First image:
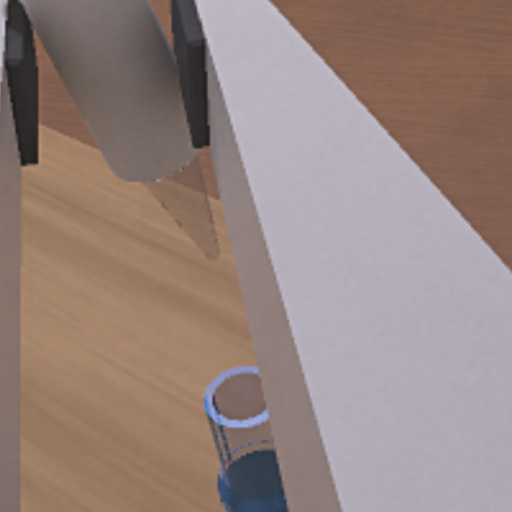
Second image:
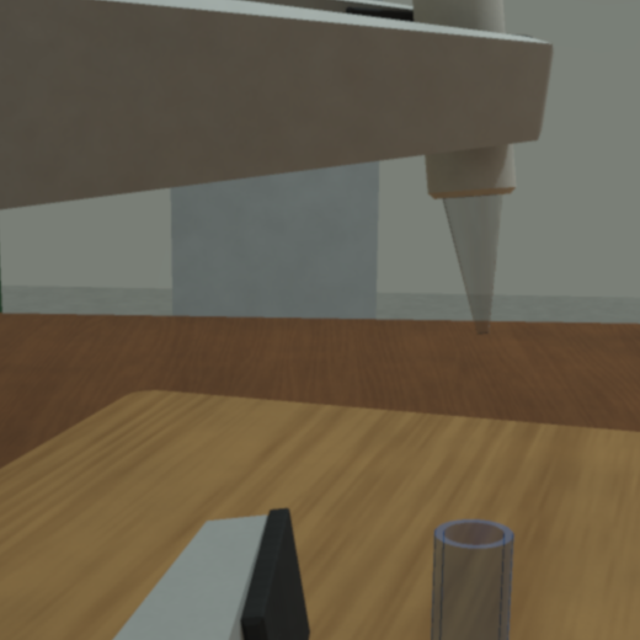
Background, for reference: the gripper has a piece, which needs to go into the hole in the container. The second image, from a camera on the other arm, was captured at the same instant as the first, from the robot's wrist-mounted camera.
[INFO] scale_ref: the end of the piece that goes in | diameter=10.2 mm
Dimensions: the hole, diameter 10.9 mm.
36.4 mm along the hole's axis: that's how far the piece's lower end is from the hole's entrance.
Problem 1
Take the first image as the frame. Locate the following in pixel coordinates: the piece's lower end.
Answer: (214, 255)

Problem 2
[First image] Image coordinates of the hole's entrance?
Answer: (243, 396)

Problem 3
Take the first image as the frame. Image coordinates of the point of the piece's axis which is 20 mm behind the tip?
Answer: (167, 164)

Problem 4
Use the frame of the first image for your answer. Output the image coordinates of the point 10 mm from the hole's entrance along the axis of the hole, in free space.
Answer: (234, 361)

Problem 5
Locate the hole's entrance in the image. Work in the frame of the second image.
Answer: (474, 533)

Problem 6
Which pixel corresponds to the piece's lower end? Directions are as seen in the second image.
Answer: (482, 333)

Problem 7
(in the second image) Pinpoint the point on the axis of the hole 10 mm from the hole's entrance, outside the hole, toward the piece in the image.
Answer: (476, 479)

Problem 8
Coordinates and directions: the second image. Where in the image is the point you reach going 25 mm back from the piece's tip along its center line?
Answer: (471, 184)

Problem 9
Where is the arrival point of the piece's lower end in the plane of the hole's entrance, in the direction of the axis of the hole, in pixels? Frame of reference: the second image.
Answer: (474, 535)

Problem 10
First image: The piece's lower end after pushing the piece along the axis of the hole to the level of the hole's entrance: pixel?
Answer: (247, 397)

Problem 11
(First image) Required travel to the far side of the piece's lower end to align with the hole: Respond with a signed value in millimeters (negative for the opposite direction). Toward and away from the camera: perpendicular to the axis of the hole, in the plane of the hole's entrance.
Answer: 0.5

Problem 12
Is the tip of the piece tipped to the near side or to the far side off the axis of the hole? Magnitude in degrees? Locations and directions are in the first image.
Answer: 1 deg to the far side

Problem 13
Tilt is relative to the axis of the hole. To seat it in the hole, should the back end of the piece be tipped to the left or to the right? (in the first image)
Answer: right

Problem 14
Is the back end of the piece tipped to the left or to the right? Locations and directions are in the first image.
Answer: left

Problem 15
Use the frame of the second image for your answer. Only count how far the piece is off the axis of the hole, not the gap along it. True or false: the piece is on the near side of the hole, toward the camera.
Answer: True

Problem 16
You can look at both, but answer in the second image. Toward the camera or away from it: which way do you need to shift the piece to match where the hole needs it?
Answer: Away
